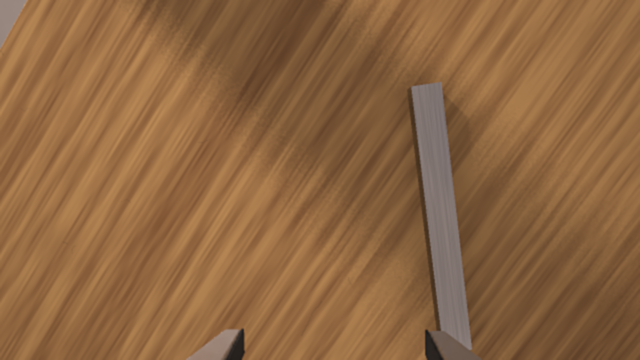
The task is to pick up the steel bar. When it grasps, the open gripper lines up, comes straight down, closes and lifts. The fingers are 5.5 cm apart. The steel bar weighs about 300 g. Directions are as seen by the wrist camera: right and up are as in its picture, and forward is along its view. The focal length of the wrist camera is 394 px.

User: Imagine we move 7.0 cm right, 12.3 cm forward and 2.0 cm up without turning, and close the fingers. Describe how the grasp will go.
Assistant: It's held firmly, and lifts cleanly.

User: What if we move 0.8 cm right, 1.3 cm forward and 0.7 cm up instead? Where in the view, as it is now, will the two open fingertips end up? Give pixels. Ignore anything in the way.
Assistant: (276, 303) and (439, 304)

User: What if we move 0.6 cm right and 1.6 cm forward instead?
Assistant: (270, 322) and (430, 323)

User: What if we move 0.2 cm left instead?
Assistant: (237, 340) and (417, 342)

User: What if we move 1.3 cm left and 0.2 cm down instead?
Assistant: (200, 346) and (380, 347)
